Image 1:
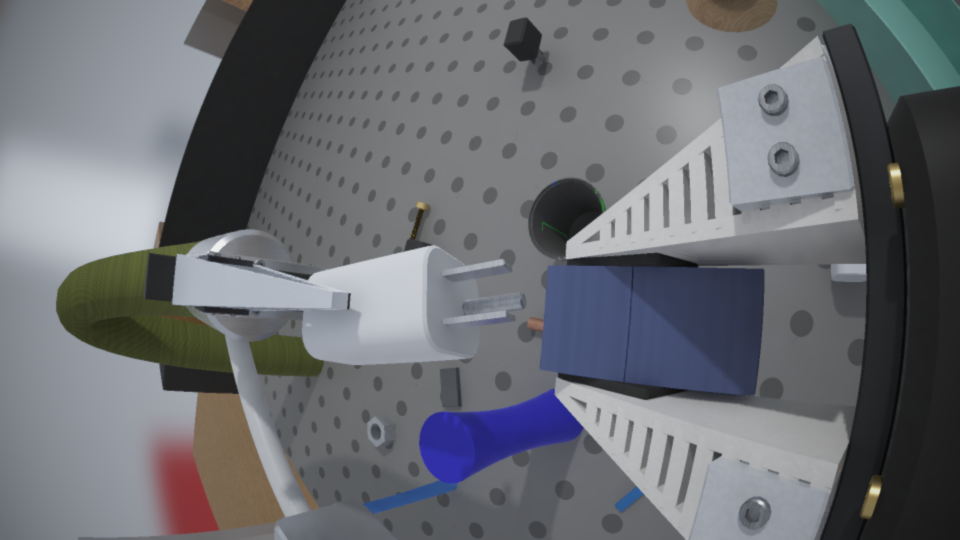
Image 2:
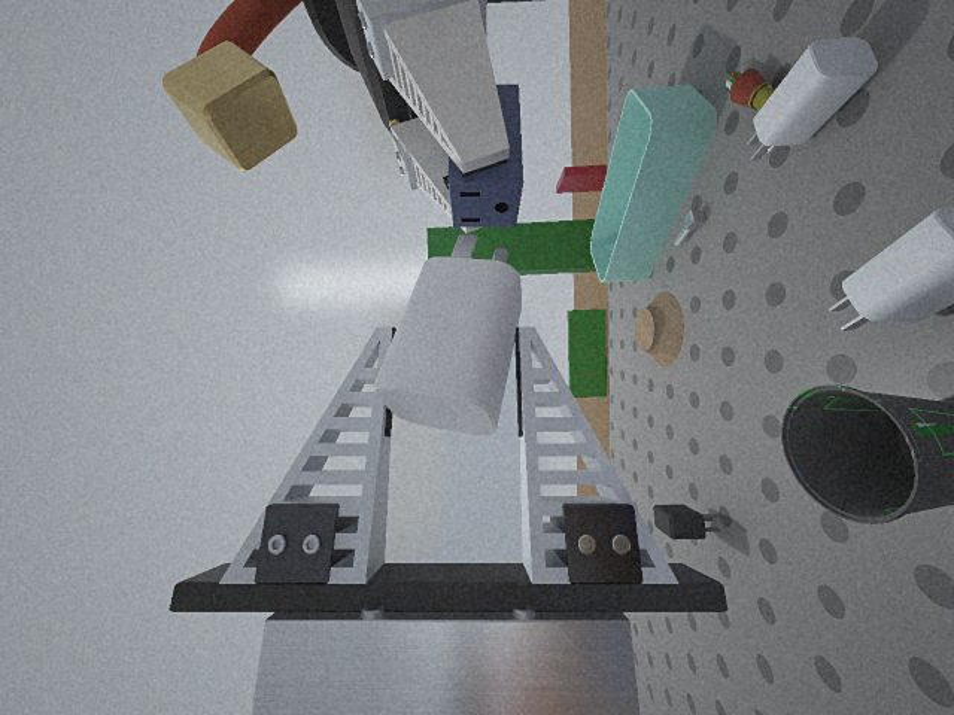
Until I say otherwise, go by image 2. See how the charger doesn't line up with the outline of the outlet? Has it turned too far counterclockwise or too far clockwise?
counterclockwise
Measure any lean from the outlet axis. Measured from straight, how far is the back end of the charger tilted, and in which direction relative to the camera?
13°, toward the camera
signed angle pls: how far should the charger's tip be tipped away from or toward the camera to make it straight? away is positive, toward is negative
-13°
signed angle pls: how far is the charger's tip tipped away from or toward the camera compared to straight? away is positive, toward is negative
+13°
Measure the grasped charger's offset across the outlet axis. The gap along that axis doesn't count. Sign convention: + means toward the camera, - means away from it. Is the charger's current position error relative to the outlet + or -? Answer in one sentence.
The error is -.
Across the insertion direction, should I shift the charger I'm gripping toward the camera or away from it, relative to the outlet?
I should shift it toward the camera.
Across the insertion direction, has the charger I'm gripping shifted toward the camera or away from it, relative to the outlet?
It has shifted away from the camera.
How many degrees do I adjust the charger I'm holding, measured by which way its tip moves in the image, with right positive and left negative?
-13°
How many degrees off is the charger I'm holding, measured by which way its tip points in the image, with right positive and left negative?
13°
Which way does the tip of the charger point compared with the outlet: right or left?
Right
